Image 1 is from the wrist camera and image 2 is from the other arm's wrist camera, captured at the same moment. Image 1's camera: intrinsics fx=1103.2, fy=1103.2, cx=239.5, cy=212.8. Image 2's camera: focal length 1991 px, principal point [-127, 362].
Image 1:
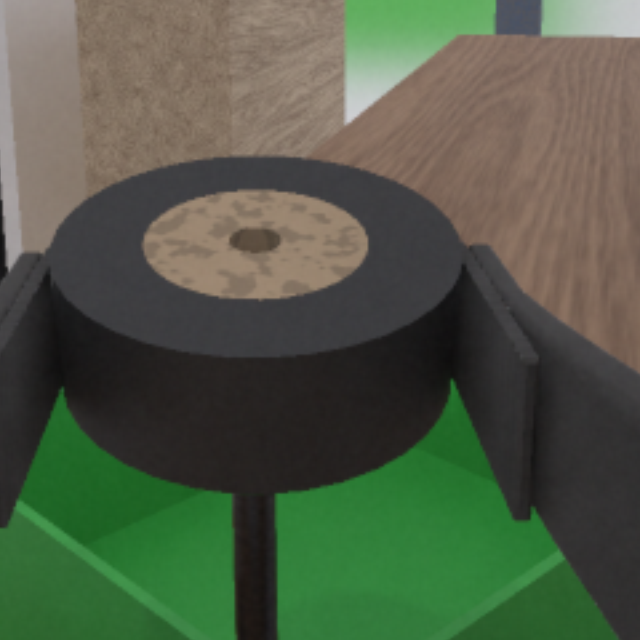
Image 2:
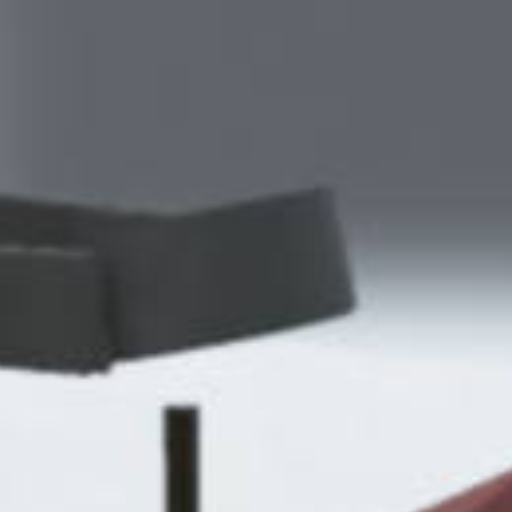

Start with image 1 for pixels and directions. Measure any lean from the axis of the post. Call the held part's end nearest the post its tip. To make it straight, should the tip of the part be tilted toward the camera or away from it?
The tip should be tilted 12° toward the camera.

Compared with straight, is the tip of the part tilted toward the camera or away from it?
The tip is tilted 12° away from the camera.

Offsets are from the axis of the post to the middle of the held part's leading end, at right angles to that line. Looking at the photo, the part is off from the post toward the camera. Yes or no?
No

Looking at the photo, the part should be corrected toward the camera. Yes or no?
Yes
